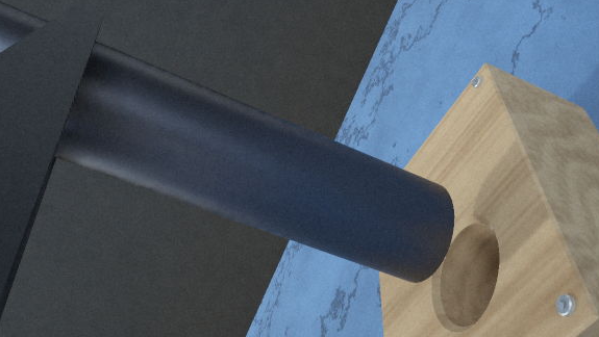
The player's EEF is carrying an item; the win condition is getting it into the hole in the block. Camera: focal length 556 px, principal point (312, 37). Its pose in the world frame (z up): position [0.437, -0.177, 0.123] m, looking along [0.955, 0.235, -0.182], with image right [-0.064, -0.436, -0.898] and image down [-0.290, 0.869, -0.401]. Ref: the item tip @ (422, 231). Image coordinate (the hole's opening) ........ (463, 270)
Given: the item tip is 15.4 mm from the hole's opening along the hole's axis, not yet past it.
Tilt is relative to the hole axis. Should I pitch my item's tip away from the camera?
No.
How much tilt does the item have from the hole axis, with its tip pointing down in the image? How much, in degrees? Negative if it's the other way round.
0
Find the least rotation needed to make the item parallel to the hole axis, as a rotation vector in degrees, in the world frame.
[-2, 5, 0]
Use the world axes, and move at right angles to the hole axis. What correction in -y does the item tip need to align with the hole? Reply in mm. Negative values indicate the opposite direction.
-5.6
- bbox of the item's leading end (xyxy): [394, 183, 454, 282]
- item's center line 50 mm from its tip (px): (255, 166)
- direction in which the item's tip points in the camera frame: [0.87, 0.41, 0.27]
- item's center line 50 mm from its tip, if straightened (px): (251, 164)
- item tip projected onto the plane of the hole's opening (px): (470, 250)
